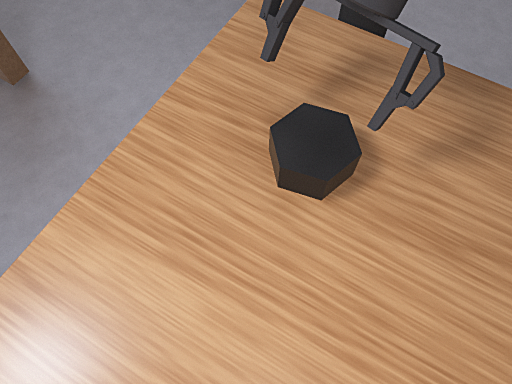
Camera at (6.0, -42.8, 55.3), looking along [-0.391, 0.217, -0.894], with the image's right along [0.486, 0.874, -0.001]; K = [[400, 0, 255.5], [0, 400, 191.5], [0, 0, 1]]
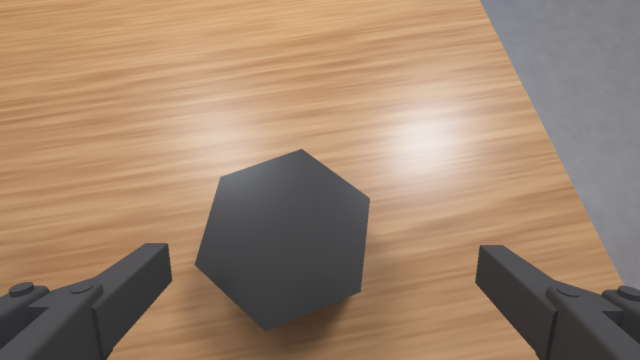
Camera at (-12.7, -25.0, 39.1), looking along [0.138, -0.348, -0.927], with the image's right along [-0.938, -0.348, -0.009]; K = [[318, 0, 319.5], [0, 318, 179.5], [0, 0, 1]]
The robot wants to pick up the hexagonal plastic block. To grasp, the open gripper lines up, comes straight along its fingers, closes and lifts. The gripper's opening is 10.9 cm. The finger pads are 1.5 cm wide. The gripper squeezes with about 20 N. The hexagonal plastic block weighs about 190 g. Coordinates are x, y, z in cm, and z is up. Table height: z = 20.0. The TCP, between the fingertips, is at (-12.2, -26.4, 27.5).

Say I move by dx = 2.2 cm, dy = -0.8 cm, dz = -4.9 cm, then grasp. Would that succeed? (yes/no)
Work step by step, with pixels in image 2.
Open fingertips: (183, 245) and (394, 246)
Their height above the table: 2.6 cm
Way in: clear.
The fingers overlap it by 2.2 cm from their tips.
Width at the pads: 8.0 cm
Once gripped, the pads press on it head-on.
Weight: about 190 g
Center of mass: (289, 238)
The pads can hold that.
Answer: yes
